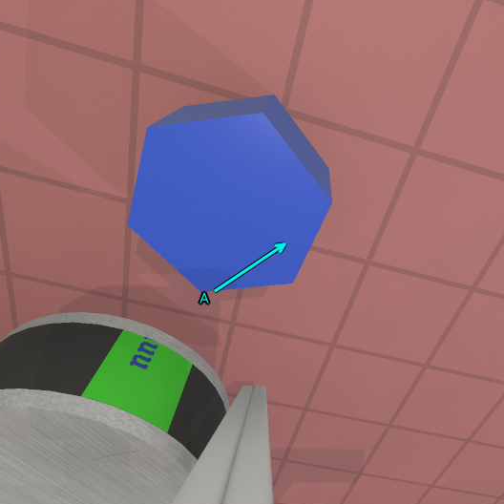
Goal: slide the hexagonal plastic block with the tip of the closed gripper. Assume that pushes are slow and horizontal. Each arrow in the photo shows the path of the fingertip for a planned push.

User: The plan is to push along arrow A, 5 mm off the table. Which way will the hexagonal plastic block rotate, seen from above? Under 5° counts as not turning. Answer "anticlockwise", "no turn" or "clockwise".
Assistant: anticlockwise
